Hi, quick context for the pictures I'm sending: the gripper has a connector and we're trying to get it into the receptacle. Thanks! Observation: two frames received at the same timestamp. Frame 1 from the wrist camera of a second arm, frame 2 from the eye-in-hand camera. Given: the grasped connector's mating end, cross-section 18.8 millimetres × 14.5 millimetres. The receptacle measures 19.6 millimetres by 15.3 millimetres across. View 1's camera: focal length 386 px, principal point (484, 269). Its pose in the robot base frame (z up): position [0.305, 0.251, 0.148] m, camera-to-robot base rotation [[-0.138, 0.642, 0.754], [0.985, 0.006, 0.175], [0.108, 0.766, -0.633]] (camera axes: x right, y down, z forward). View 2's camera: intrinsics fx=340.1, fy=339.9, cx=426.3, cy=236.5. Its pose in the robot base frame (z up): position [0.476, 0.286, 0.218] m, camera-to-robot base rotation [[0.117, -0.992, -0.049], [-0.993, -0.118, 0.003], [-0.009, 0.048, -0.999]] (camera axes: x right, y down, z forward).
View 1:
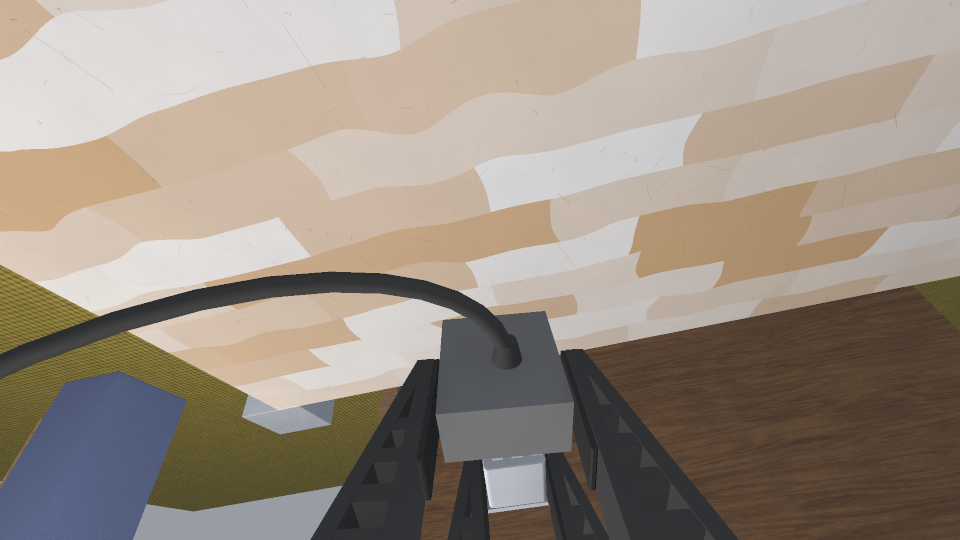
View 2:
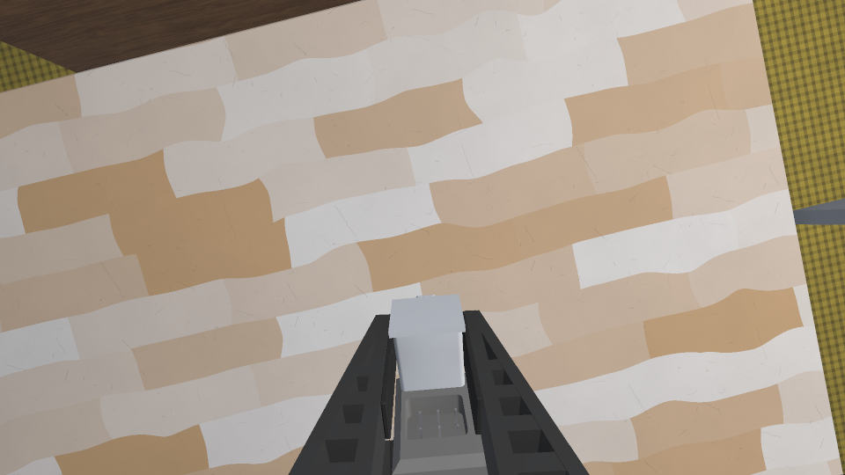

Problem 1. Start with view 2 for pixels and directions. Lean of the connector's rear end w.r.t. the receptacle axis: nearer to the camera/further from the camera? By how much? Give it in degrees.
Nearer, 0.1°
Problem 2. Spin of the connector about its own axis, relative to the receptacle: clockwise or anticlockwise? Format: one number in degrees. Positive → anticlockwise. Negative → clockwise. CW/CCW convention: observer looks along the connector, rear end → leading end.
-1.4
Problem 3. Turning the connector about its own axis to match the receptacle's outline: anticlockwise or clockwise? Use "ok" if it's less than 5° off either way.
ok
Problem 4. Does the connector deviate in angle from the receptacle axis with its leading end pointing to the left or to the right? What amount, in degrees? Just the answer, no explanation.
Right, 1.6°
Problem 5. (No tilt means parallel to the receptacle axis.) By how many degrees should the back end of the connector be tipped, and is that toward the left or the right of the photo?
1.6°, toward the right.
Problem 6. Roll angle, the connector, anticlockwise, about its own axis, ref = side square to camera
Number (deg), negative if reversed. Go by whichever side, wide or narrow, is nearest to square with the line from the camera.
-2.2
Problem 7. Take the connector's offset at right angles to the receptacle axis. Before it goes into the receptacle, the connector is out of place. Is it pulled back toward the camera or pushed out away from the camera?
Pushed out
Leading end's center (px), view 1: (511, 444)
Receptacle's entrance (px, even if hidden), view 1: (510, 411)
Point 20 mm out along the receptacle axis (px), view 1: (512, 455)
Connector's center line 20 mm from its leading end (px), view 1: (515, 482)
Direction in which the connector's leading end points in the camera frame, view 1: [-0.10, -0.86, -0.49]
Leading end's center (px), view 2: (432, 370)
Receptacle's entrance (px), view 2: (435, 415)
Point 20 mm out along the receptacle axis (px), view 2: (432, 369)
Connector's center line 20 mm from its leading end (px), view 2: (426, 318)
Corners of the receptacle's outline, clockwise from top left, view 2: (405, 398), (461, 393), (468, 434), (404, 440)
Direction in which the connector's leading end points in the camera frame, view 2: [0.08, 0.91, 0.40]
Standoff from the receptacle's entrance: 17.5 mm
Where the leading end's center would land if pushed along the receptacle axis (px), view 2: (434, 410)
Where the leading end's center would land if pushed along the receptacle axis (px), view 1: (509, 405)
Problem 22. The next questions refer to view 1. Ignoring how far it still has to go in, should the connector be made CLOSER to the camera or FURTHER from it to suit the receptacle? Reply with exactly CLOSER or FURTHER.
CLOSER
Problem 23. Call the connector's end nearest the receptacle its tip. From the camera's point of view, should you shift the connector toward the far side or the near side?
The near side
